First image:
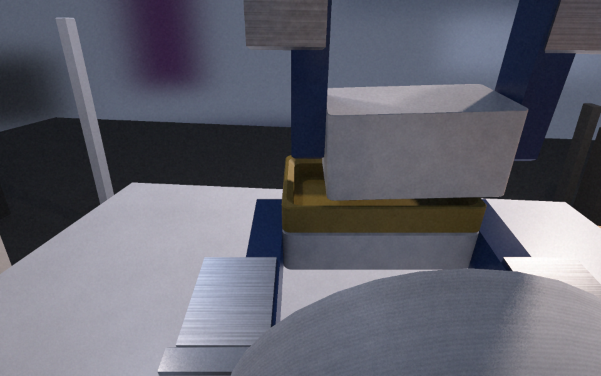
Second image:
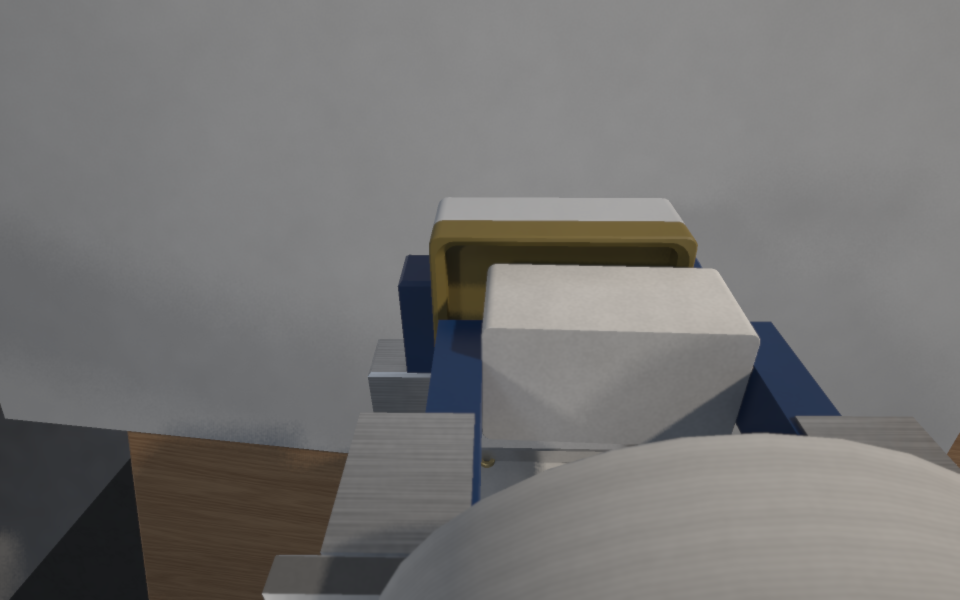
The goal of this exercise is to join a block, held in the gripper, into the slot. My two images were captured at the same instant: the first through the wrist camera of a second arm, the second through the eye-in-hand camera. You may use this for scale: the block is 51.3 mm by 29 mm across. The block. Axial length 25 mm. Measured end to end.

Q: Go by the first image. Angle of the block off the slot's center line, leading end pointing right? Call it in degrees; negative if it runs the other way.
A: 2
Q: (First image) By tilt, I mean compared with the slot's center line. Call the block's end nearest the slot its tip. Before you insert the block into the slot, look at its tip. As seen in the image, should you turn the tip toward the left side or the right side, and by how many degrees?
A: The left side, 2 degrees
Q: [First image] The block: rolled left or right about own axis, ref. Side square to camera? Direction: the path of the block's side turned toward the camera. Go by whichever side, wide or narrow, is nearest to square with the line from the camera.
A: Right
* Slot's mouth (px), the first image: (374, 177)
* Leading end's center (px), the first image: (403, 175)
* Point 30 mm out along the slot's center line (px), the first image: (384, 85)
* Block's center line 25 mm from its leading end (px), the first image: (413, 98)
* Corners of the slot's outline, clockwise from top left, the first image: (294, 158), (438, 158), (474, 201), (292, 201)
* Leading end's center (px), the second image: (596, 320)
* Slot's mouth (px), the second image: (557, 308)
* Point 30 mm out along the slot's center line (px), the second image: (571, 392)
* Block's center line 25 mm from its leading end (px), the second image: (611, 390)
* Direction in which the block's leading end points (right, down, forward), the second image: [0.06, -0.52, 0.85]
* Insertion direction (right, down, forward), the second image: [0.03, -0.52, 0.85]
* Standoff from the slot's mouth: 1.8 mm
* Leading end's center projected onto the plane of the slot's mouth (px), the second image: (595, 316)
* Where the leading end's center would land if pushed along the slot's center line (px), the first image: (403, 180)
